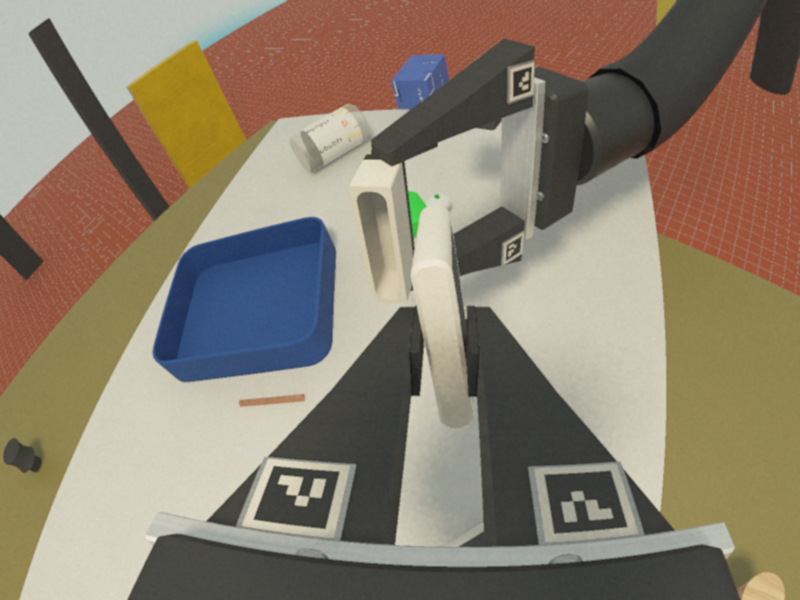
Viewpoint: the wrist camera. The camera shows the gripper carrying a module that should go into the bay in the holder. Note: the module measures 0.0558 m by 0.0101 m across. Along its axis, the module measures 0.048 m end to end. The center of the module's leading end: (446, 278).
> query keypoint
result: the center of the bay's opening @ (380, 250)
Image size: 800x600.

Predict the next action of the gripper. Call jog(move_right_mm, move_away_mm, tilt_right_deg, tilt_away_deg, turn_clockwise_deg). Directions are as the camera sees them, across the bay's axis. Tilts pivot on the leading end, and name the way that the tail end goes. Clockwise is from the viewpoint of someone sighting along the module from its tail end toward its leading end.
jog(-26.7, 10.8, -3, 21, 8)
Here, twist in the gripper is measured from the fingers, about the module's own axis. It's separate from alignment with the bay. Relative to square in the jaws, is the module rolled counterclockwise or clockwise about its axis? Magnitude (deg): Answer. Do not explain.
9° counterclockwise
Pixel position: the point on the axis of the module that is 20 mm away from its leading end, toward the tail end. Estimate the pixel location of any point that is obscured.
(446, 305)
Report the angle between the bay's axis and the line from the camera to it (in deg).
44
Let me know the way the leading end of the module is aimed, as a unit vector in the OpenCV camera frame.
[0.09, -0.47, 0.88]
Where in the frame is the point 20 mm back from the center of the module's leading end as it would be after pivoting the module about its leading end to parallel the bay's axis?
(437, 321)
